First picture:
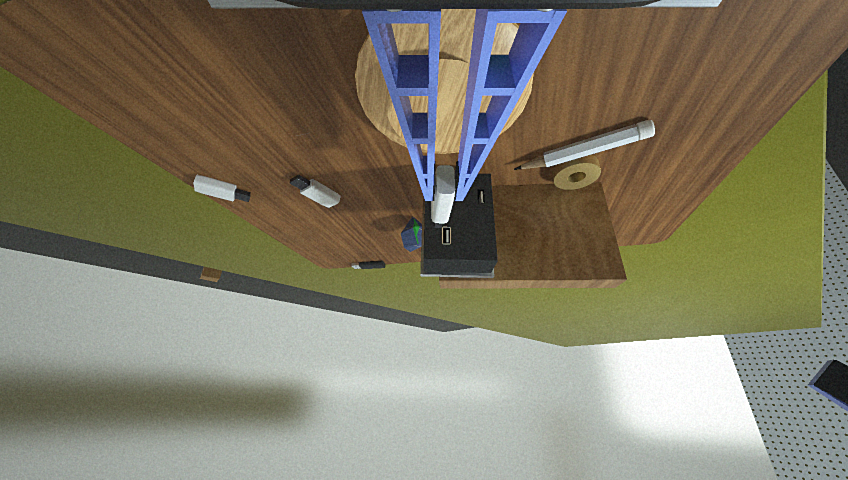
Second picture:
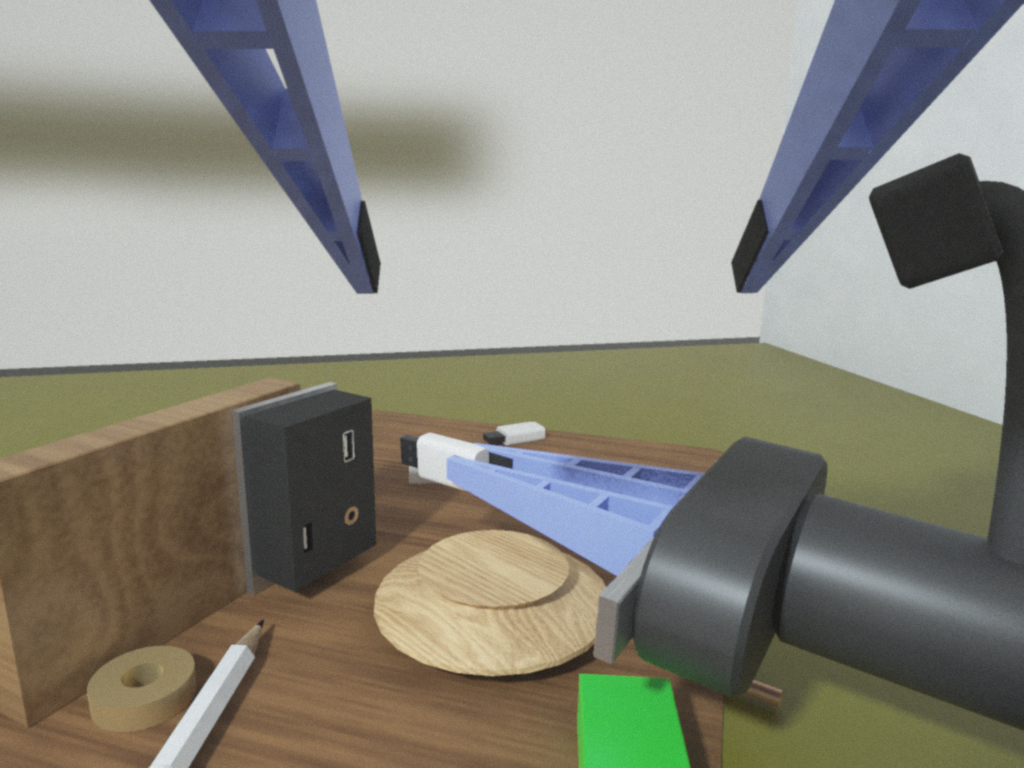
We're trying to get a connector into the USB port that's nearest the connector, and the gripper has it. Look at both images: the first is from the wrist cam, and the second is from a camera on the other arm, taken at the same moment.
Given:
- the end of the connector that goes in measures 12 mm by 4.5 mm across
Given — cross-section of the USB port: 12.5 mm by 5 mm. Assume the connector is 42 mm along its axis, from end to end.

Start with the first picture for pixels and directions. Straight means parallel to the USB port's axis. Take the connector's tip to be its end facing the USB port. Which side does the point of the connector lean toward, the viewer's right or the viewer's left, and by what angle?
The viewer's left, 3°

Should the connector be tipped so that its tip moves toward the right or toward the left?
Its tip should move toward the right.

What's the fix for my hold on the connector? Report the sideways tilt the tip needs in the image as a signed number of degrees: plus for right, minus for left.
3°

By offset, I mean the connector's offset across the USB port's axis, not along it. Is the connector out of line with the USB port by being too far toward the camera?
Yes

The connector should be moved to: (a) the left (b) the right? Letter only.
b

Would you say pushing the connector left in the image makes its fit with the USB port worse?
Yes

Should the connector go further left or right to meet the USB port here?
right
